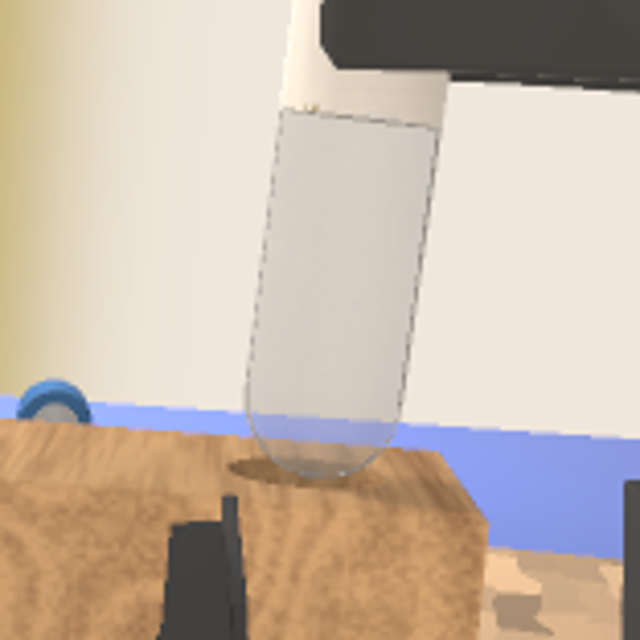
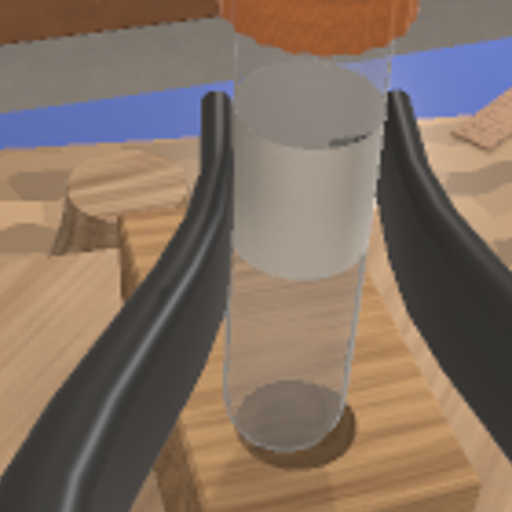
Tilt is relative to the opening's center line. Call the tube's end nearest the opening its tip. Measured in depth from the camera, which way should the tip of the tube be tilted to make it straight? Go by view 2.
Toward the camera

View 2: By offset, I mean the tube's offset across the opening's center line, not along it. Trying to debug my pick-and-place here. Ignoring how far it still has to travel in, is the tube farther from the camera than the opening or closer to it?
Closer

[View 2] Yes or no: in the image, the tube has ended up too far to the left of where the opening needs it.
Yes

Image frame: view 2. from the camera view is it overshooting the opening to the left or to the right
to the left

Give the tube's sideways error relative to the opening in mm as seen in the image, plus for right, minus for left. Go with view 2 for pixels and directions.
-2 mm
